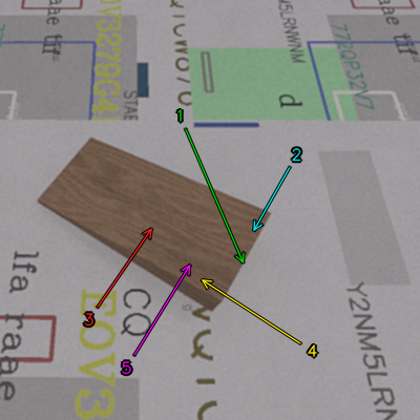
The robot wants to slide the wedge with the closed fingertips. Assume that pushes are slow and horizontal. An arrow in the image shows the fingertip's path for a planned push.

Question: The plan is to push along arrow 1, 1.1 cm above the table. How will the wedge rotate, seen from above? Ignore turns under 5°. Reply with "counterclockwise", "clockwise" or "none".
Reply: clockwise
